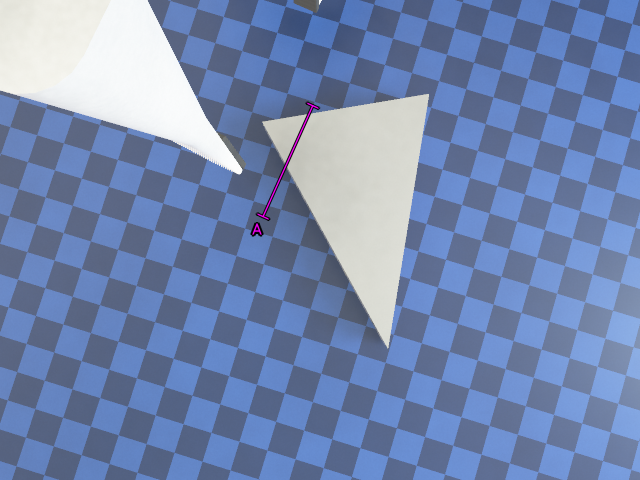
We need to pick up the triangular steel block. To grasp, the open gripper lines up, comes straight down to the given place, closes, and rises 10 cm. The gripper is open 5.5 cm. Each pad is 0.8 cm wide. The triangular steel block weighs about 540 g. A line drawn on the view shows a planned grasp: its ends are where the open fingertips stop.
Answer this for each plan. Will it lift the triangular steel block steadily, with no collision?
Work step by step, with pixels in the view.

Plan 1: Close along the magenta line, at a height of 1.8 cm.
Open fingertips: (263, 216) and (312, 105)
Way in: clear.
Between the pads: nothing. They close 0.2 cm short of it.
Answer: No
